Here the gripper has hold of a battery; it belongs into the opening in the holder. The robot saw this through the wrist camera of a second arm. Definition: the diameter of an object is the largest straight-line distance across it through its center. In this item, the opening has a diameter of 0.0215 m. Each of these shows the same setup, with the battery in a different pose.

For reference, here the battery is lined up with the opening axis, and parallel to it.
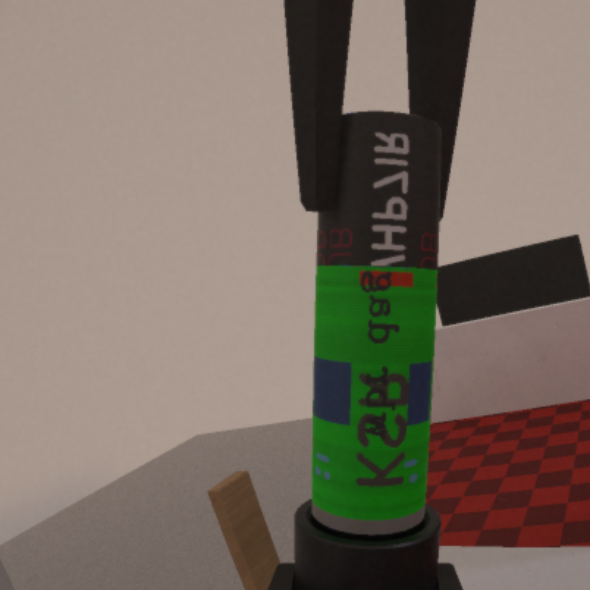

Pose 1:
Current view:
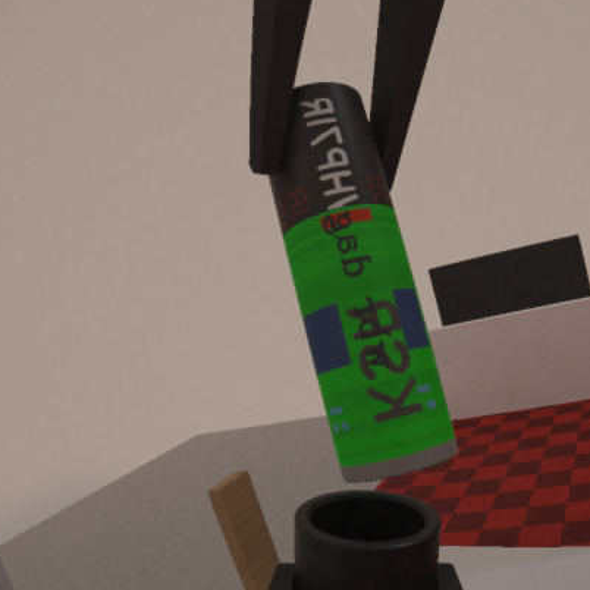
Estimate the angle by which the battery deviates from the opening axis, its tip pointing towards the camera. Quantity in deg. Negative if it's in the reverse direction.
10

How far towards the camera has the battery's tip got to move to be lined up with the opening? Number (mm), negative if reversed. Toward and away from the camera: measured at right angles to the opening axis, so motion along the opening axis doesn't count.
-2.5

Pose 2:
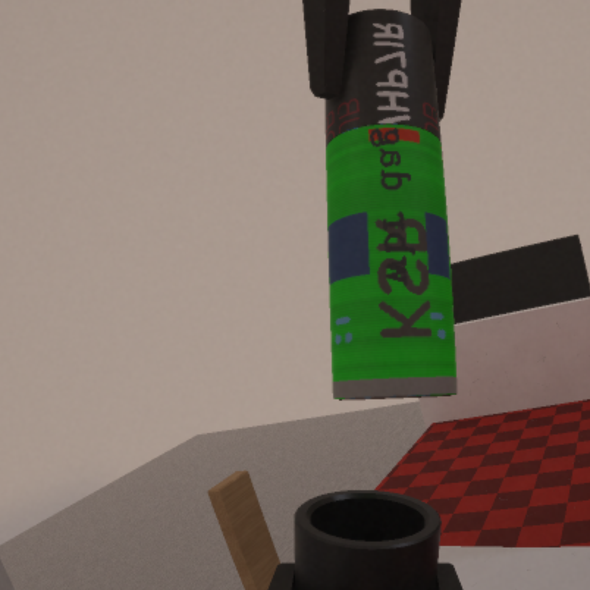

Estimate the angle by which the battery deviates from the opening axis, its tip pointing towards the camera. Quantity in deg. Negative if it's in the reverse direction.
11

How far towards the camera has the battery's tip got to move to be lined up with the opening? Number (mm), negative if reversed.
-4.5
